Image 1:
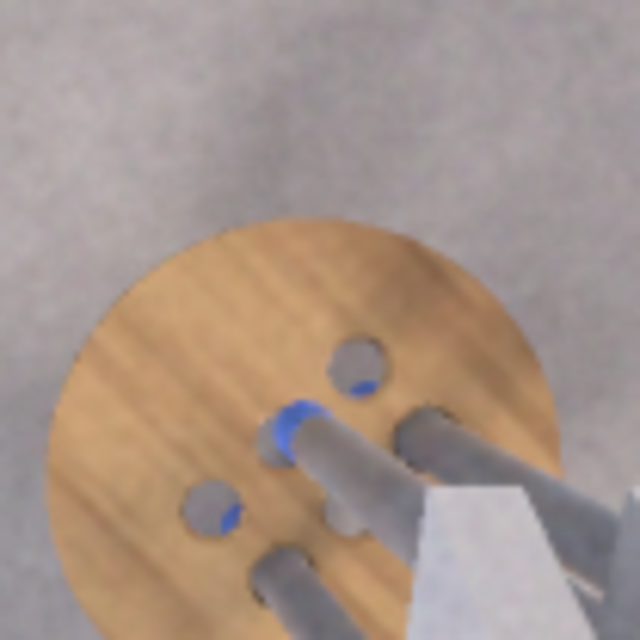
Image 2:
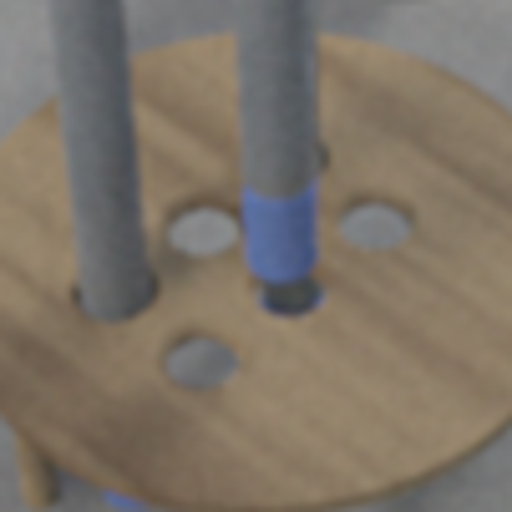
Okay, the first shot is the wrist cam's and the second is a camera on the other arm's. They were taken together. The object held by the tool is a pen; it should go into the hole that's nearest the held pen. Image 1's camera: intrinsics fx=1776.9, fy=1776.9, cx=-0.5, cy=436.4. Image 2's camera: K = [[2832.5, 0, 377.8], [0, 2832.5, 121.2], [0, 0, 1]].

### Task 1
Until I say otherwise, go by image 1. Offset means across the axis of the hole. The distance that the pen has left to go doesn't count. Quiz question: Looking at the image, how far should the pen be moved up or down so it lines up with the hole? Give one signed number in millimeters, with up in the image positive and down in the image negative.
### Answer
-3.0 mm
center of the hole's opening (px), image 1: [286, 440]
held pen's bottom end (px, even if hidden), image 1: [301, 428]
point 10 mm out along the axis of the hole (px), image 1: [298, 451]
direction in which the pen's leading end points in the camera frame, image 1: [-0.02, -0.15, 0.99]
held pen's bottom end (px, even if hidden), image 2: [282, 260]
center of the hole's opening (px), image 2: [290, 284]
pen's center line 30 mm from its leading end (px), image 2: [275, 78]
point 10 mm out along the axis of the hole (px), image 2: [288, 228]
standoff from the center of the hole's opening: 7.8 mm
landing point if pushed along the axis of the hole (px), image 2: [284, 303]
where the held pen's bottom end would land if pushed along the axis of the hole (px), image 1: [292, 420]
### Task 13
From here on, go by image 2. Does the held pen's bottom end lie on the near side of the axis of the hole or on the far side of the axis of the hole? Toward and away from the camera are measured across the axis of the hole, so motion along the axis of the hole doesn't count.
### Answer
near side
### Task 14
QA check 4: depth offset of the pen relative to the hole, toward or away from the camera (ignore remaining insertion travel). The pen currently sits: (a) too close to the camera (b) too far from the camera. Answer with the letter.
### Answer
a
